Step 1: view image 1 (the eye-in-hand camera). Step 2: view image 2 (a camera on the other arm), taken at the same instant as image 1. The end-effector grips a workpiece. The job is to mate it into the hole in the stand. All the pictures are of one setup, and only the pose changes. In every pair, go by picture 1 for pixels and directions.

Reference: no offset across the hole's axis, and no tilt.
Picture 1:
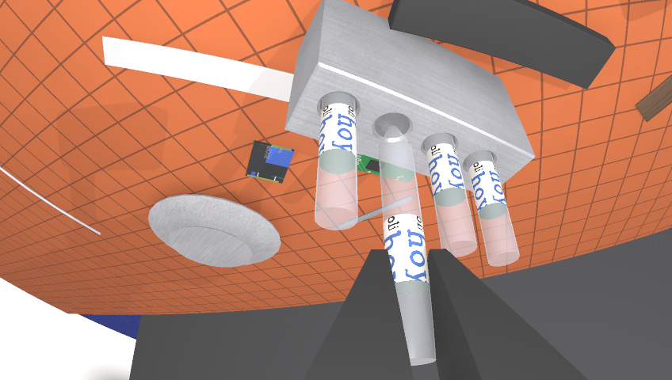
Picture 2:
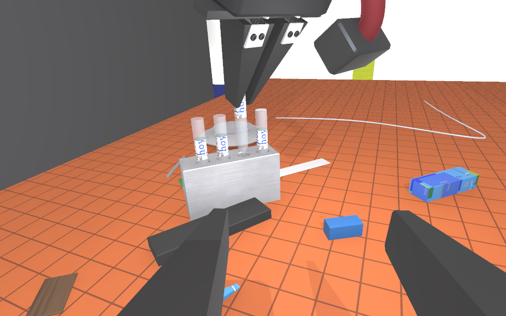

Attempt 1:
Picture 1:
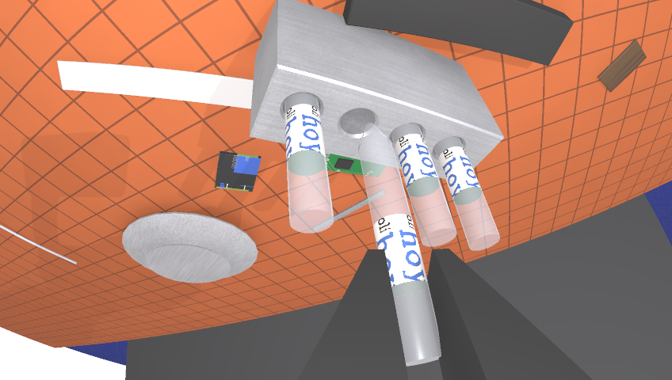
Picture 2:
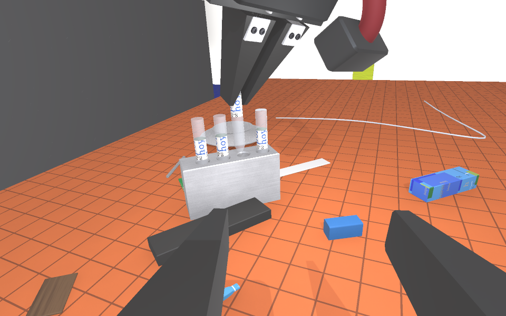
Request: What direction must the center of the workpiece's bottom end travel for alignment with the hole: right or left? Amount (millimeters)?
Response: 3.6 mm left

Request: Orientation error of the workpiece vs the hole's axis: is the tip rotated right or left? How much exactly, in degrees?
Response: 0°

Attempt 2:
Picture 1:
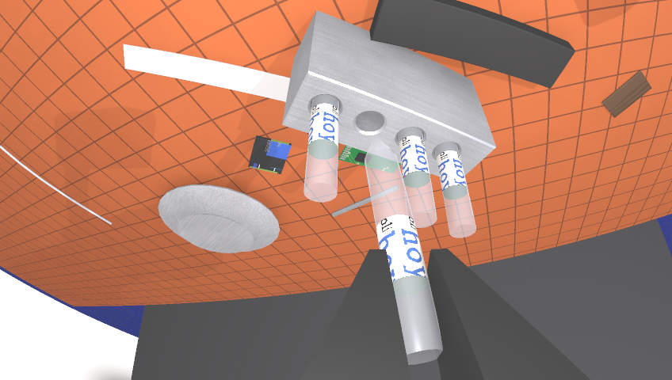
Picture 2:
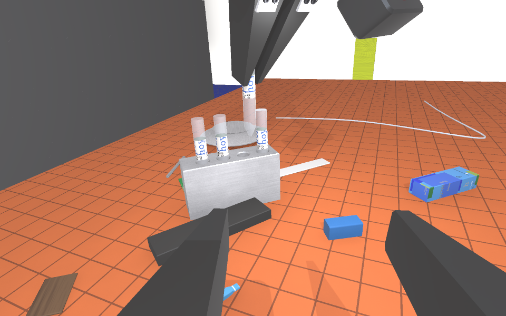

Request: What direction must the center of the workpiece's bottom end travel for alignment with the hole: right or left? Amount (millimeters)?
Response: 1.9 mm left

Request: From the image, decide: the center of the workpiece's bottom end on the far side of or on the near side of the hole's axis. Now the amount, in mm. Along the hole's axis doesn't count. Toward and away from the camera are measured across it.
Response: 12.3 mm to the near side

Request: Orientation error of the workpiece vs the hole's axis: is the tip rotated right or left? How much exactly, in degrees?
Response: 6° left

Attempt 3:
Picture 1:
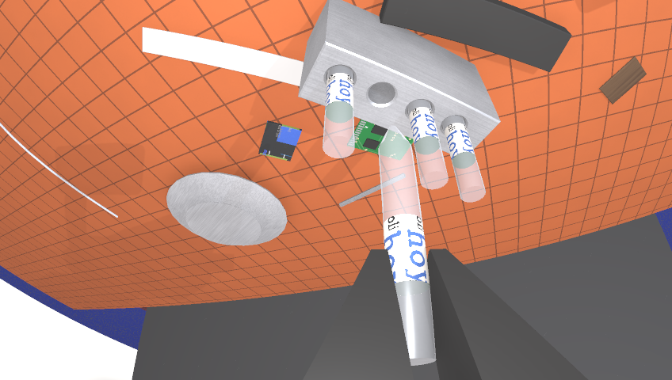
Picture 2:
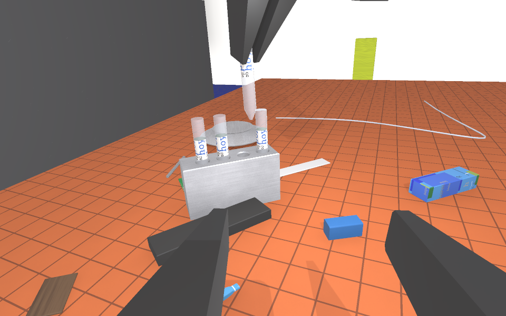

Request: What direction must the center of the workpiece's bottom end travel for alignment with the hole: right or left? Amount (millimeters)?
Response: 2.5 mm left

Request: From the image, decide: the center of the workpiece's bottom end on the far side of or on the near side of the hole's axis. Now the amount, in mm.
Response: 13.9 mm to the near side

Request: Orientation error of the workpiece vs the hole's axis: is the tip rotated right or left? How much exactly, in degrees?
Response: 0°

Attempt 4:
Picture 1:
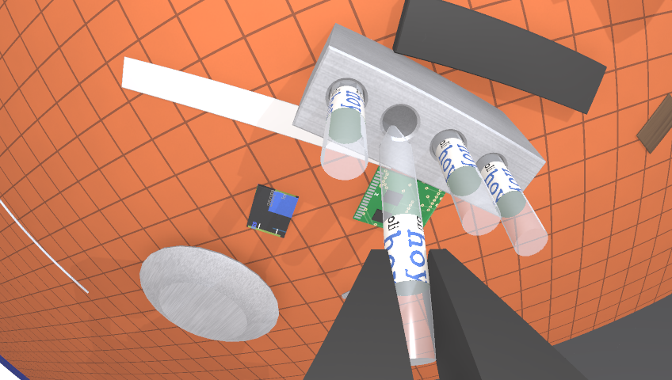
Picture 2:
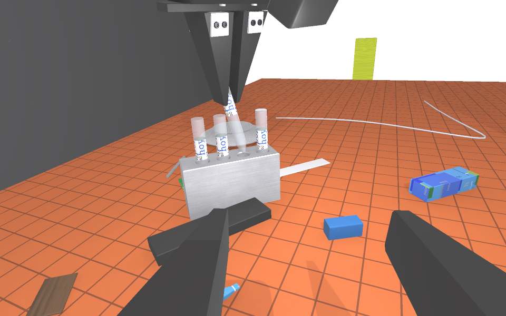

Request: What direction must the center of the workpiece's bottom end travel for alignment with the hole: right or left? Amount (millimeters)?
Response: 3.0 mm right

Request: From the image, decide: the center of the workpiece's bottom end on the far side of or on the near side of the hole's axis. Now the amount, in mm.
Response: 0.9 mm to the far side

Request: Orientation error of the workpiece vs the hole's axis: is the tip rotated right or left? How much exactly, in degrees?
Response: 5° right

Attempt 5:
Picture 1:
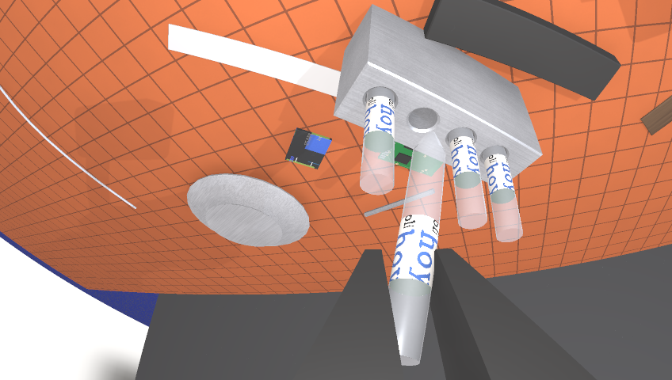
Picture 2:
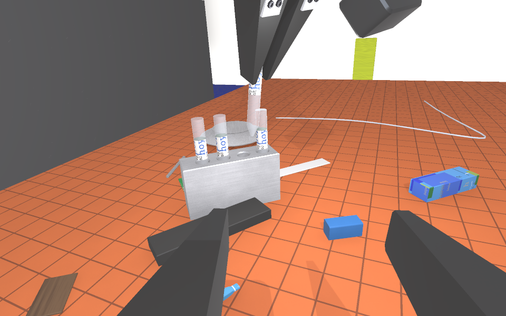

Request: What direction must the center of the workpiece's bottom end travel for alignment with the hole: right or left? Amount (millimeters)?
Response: 2.6 mm left

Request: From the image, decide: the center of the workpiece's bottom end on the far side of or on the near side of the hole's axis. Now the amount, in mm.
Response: 13.3 mm to the near side

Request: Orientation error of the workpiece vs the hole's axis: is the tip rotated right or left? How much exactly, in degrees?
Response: 8° right
